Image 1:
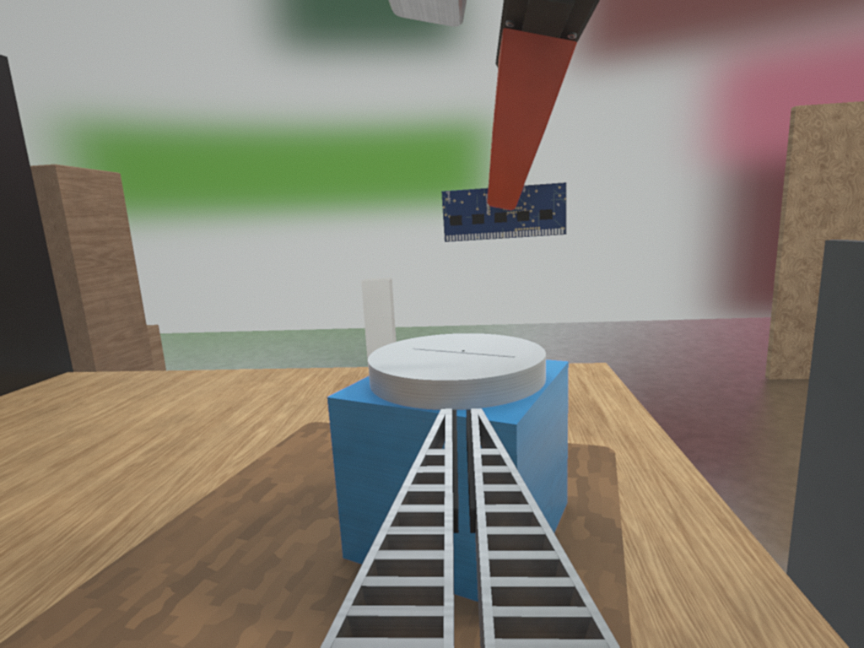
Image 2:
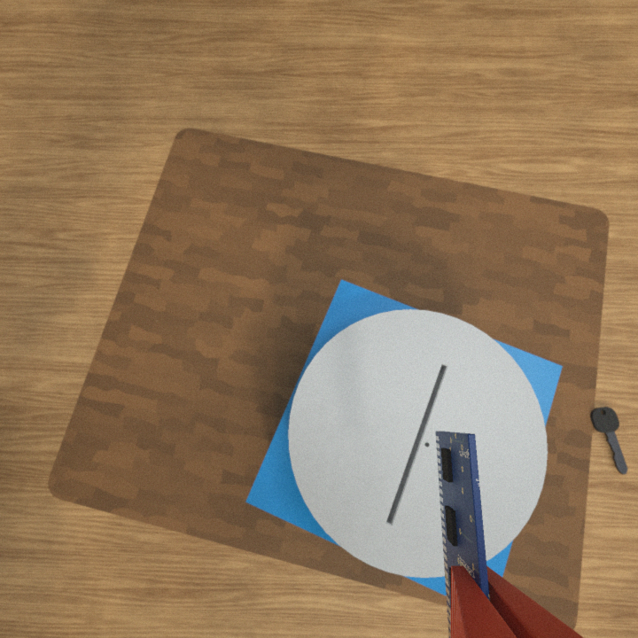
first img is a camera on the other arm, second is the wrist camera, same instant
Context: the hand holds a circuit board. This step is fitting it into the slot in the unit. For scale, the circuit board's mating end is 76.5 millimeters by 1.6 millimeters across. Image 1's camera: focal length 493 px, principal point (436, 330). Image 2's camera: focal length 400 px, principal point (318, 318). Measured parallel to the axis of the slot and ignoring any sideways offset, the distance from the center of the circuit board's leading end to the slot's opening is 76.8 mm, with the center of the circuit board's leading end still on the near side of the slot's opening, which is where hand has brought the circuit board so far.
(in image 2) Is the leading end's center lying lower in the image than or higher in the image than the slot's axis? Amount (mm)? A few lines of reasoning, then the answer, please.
Leading end at (448, 580), slot at (417, 440)
Gap along the axis ≈ 76.8 mm
Pushed straight in, it lands at (398, 512)
Its miss has a component of 71.4 px down in the image
Scale that way ≈ 2.31 px/mm
Offset = 71.4 / 2.31 = 30.9 mm
=> Lower, 30.9 mm

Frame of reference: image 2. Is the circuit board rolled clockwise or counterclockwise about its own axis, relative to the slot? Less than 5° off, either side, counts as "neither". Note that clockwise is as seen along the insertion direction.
Counterclockwise

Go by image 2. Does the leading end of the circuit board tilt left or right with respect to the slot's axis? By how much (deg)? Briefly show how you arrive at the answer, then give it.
Leading end at (448, 580)
10 mm back along its center line: (458, 595)
If it were straight, that would be at (460, 596)
The difference has a component of 1.7 px left
At about 4.16 px/mm, that's 1.7 / 4.16 = 0.4 mm
Its rear end leans asin(0.4 / 10) = 2° that way, so its leading end points right
=> Right, 2°

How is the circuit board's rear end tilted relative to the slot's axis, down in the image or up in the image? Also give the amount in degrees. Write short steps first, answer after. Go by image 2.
Leading end at (448, 580)
10 mm back along its center line: (458, 595)
If it were straight, that would be at (460, 596)
The difference has a component of 0.8 px up in the image
At about 4.7 px/mm, that's 0.8 / 4.7 = 0.2 mm
Its rear end leans asin(0.2 / 10) = 1° that way, so its leading end points down in the image
=> Up, 1°

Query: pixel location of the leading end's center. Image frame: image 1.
(504, 238)

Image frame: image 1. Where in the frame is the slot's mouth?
(460, 352)

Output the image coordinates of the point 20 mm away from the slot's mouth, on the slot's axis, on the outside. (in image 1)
(459, 324)

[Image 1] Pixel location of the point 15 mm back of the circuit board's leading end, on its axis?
(504, 214)

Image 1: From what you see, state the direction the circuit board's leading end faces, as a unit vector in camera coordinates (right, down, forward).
[0.07, 0.97, 0.25]

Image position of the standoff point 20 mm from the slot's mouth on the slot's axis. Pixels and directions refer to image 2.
(428, 443)

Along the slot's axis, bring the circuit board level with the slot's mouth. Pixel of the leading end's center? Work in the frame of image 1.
(506, 355)

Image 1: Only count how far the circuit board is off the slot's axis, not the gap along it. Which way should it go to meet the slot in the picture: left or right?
Left

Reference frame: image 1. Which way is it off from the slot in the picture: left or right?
Right
